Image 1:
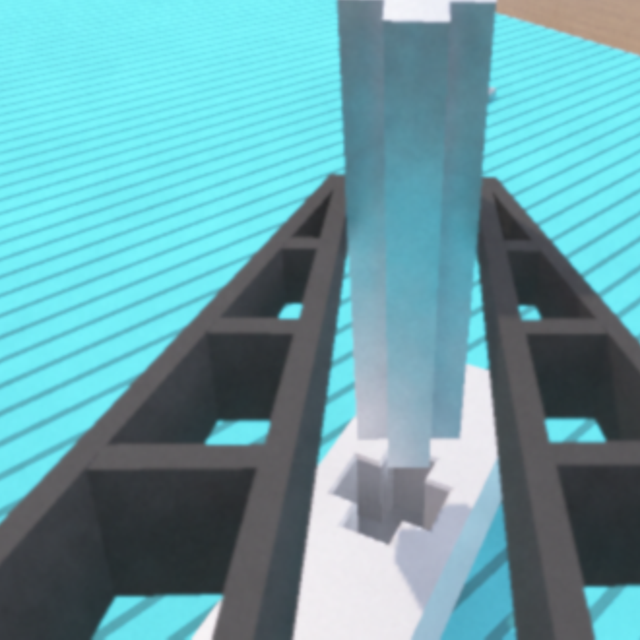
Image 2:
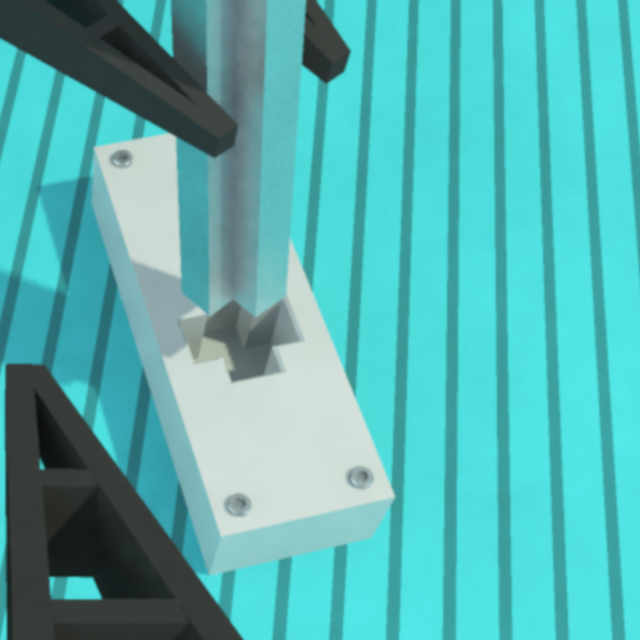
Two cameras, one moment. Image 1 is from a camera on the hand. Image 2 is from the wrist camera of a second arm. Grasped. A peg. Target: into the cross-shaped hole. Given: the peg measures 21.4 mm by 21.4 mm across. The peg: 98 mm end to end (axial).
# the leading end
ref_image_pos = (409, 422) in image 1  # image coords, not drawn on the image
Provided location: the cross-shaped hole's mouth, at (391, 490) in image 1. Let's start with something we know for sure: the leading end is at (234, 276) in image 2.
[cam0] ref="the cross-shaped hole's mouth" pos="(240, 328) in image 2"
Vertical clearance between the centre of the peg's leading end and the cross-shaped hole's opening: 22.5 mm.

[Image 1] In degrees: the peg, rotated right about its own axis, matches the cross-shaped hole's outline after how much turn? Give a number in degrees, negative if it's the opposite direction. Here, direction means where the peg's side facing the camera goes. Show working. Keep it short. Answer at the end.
Across its leading end, its midline runs from (358, 422) to (459, 421)
Matched to the cross-shaped hole, that would run from (364, 404) to (455, 440)
So it's rolled about 25° right
Answer: -25

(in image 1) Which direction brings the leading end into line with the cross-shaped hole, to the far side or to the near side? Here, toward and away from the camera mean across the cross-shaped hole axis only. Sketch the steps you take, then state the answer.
Image 1: leading end at (409, 422), cross-shaped hole at (391, 490)
Image 2: leading end at (234, 276), cross-shaped hole at (240, 328)
Let g be the gap along the axis, d the offset away from image 1's camera, and s the offset to the right in image 1
s ≈ 4.1 mm
In image 1 it looks 13.3 mm out along the axis: 0.65 g + 0.76 d - 0.01 s = 13.3
In image 2 it looks 10.0 mm out along the axis: 0.54 g - 0.47 d - 0.7 s = 10.0
Solving: g = 22.4 mm, d = -1.6 mm
Answer: Far side

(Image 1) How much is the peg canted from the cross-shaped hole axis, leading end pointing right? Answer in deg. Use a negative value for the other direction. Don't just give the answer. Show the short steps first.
Leading end at (409, 422)
50 mm back along its center line: (412, 246)
If it were straight, that would be at (409, 220)
The difference has a component of 2.6 px right
At about 5.61 px/mm, that's 2.6 / 5.61 = 0.5 mm
Its back end leans asin(0.5 / 50) = 1° that way, so its leading end points left
Answer: -1

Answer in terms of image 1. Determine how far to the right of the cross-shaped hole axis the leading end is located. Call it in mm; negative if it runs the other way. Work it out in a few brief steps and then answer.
Leading end at (409, 422), cross-shaped hole at (391, 490)
Gap along the axis ≈ 22.5 mm
Pushed straight in, it lands at (409, 495)
Its miss has a component of 18.3 px right
Scale that way ≈ 4.43 px/mm
Offset = 18.3 / 4.43 = 4.1 mm
Answer: 4.1

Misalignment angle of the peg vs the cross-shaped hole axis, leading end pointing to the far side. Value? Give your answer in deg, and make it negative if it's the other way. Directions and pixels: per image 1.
9

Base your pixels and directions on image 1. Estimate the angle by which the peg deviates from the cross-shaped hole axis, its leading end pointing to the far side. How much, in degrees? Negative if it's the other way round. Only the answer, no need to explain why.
9
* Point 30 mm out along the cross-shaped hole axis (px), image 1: (389, 390)
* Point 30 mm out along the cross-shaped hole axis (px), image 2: (259, 249)
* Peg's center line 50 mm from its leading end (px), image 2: (237, 90)
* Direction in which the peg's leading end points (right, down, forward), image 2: [0.09, 0.59, 0.80]
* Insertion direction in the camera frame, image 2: [-0.02, 0.50, 0.86]
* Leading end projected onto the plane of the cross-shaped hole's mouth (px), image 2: (221, 333)
